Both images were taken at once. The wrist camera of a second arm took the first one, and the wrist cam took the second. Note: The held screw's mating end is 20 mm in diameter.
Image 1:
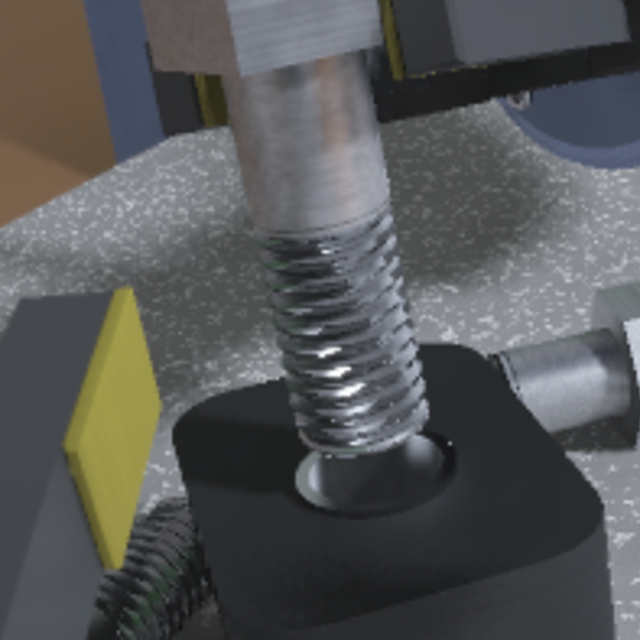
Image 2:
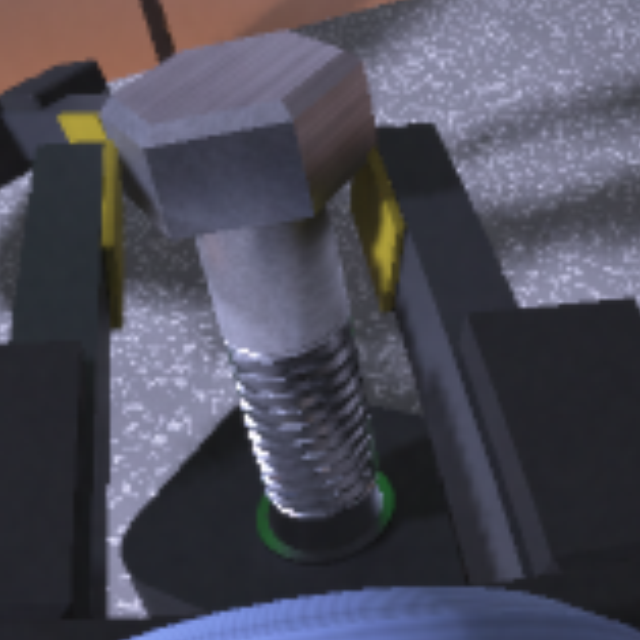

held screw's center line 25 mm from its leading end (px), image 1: (332, 269)
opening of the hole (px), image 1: (375, 466)
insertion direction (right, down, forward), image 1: [0.11, 0.89, 0.45]
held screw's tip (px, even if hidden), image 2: (322, 479)
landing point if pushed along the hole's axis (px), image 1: (371, 465)
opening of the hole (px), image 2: (324, 507)
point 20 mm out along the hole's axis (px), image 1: (354, 346)
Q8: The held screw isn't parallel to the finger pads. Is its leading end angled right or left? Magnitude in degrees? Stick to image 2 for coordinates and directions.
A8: right, 12°
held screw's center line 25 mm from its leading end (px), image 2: (296, 365)
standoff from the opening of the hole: 6.8 mm
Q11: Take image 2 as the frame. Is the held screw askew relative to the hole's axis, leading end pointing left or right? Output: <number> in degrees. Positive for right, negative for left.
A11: -1
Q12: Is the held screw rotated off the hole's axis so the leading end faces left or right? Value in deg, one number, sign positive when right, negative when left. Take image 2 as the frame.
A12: -1
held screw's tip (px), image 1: (364, 425)
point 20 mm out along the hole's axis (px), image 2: (302, 424)
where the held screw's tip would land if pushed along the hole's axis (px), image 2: (329, 506)
